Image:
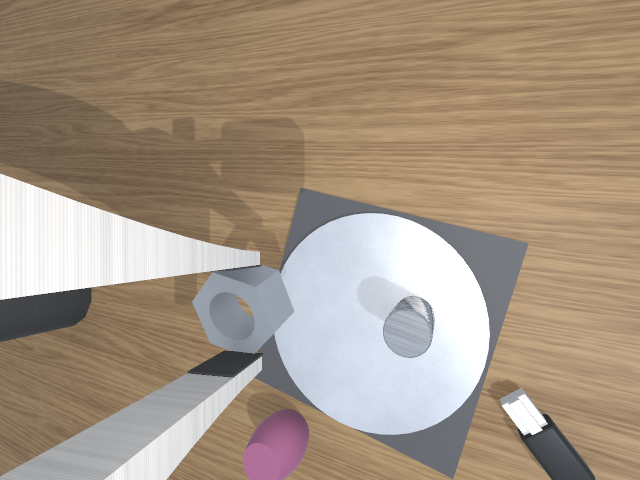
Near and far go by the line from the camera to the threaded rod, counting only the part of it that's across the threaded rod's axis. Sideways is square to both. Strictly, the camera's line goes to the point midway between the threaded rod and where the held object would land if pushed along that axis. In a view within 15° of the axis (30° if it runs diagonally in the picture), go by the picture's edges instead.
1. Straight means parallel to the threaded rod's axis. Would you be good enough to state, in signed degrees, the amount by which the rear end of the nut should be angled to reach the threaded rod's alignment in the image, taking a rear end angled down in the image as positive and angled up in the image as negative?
-13°
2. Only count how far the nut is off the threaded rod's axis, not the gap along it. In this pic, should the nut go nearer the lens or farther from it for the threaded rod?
Nearer
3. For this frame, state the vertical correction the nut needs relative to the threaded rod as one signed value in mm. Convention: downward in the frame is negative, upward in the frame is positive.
-44.3 mm
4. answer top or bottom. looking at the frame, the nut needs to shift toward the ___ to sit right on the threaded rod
bottom
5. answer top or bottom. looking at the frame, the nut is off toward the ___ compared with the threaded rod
top
